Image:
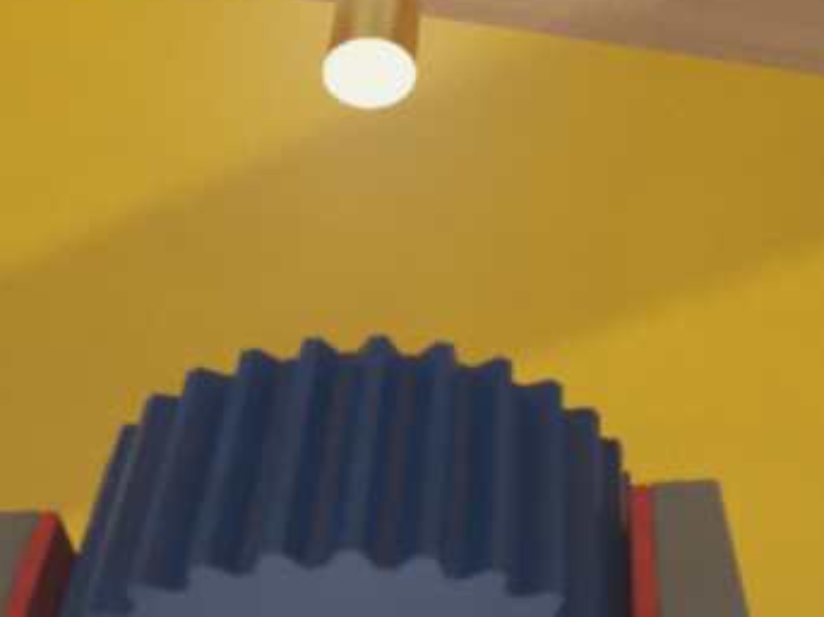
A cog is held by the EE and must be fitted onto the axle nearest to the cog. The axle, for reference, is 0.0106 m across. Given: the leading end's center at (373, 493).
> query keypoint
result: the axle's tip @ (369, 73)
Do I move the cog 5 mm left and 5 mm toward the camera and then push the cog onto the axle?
Not yet. Tilt the cog's tail end 3° toward the camera, pivoting on its leading end. Then make that move, and push it straight on.
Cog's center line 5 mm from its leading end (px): (364, 559)
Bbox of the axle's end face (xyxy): [323, 39, 415, 106]
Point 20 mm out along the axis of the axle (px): (349, 216)
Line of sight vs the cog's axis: 63°
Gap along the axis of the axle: 44 mm
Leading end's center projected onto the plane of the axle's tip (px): (408, 108)
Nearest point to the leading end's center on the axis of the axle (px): (316, 456)
